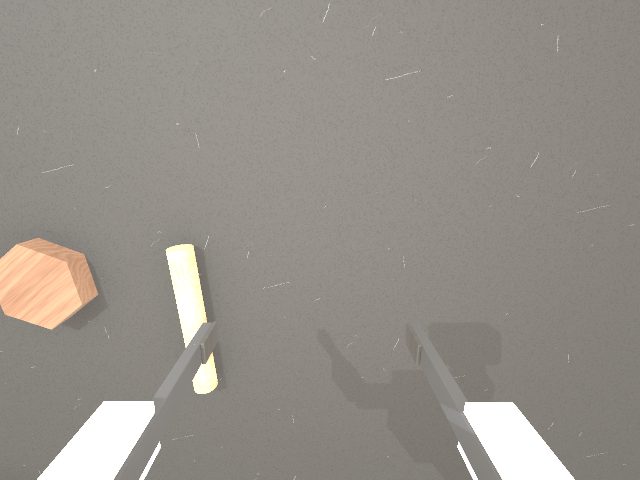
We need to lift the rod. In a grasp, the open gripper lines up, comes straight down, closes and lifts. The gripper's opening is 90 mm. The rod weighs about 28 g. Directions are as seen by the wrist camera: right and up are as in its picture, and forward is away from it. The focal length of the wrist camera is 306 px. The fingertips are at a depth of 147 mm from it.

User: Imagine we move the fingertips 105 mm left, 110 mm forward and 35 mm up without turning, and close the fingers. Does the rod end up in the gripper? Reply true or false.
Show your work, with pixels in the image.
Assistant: Open fingertips: [136, 249] and [244, 250]
Their height above the table: 5 mm
Way in: clear.
The fingers overlap it by 16 mm from their tips.
Width at the pads: 20 mm
Once gripped, the pads press on it head-on.
Weight: about 28 g
Center of mass: [193, 321], 65 mm horizontally from the middle of where it's gripped
The pads can hold that.
Answer: true

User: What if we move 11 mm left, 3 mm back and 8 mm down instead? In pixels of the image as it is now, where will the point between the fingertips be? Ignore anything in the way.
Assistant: [289, 350]

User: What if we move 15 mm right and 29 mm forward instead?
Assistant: [340, 316]
